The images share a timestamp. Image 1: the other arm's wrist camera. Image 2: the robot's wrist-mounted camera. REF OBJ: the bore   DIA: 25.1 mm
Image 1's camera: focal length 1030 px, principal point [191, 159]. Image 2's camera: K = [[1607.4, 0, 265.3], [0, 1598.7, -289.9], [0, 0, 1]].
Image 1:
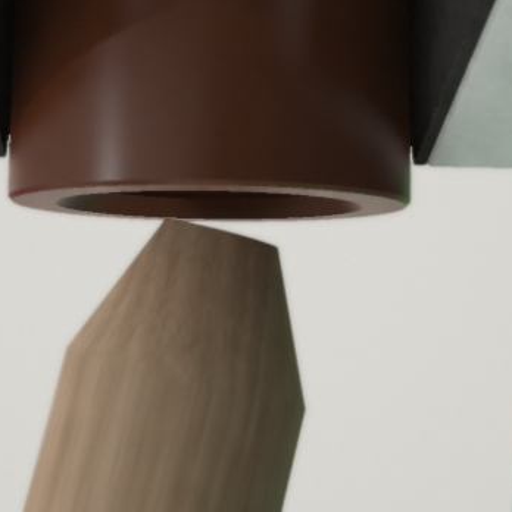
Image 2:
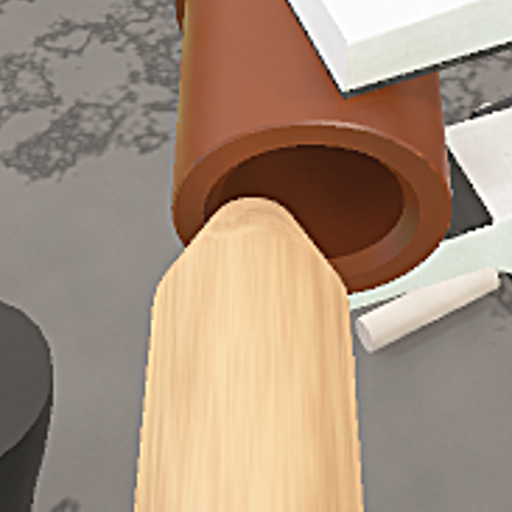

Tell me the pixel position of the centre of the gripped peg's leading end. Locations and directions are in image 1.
[221, 233]
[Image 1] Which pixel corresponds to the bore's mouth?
[208, 206]
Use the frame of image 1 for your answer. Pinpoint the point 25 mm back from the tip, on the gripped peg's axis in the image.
[160, 477]
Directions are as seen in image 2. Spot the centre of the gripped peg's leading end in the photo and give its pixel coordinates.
[252, 233]
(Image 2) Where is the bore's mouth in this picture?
[311, 215]
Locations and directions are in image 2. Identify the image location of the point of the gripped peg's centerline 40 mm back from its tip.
[249, 478]
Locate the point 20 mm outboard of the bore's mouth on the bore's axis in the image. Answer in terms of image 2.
[314, 349]
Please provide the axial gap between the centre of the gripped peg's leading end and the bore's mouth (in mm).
2 mm
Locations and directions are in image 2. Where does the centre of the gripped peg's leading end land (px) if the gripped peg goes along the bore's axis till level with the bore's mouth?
[252, 221]
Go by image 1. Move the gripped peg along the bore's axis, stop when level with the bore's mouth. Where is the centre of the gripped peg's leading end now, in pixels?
[221, 214]
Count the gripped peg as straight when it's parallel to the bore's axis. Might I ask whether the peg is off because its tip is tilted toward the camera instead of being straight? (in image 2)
No
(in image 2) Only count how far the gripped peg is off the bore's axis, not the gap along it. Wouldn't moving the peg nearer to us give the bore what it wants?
Yes
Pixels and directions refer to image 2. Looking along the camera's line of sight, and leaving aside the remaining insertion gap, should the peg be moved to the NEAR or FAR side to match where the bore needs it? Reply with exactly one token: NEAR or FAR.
NEAR
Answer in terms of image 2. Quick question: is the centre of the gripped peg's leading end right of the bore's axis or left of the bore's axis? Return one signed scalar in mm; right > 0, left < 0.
-8
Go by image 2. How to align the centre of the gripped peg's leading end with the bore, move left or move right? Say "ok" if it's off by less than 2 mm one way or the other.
Right
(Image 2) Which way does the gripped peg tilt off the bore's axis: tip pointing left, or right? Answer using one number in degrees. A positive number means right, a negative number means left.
0
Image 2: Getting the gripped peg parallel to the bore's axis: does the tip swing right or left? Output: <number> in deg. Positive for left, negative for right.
0
